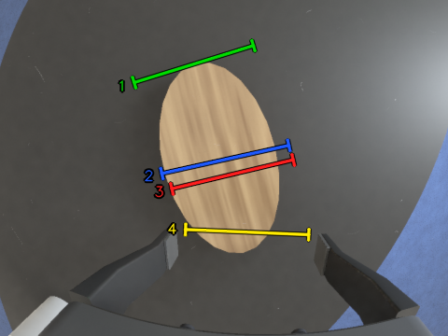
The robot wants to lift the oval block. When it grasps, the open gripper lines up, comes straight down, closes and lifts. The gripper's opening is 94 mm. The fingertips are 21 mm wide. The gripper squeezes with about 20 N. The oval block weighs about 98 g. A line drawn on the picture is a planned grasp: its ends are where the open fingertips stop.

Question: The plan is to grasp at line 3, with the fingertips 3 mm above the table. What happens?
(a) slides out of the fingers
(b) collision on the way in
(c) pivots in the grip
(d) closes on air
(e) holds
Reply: e
